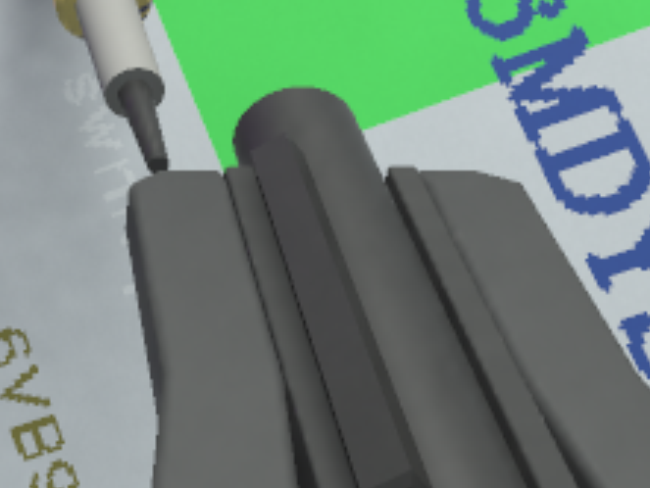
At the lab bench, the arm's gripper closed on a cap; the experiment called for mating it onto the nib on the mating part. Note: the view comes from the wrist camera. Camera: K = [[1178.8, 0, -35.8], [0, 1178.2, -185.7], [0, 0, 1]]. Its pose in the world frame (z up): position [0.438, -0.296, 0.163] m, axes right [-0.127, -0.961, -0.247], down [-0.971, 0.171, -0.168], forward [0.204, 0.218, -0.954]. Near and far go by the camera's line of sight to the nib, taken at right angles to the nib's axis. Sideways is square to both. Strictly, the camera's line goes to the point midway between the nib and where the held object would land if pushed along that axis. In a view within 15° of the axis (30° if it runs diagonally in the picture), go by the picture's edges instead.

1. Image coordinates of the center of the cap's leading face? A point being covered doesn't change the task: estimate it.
(293, 134)
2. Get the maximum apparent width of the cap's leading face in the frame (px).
125 px
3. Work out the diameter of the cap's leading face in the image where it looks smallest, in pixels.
96 px
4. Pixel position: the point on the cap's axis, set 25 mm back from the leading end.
(400, 412)
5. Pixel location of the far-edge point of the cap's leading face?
(310, 178)
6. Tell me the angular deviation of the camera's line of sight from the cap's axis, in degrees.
42°
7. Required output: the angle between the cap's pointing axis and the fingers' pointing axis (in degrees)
0°
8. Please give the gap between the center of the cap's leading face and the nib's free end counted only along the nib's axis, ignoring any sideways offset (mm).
3 mm
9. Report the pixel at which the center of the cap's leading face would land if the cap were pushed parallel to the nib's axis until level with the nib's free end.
(283, 112)
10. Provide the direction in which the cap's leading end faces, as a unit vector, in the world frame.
[0.59, 0.13, -0.80]
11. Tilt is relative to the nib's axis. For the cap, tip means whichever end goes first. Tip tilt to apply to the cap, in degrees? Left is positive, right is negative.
+4°
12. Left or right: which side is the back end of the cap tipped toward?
Left
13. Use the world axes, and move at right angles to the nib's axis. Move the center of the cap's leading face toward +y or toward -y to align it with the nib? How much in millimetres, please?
+y, 11 mm
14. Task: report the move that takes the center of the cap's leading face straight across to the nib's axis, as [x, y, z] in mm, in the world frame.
[-3.0, 10.5, 0.4]
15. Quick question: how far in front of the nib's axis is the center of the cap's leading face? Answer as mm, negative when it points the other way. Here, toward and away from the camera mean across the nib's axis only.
1
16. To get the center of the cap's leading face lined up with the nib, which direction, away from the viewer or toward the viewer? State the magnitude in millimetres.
away, 1 mm
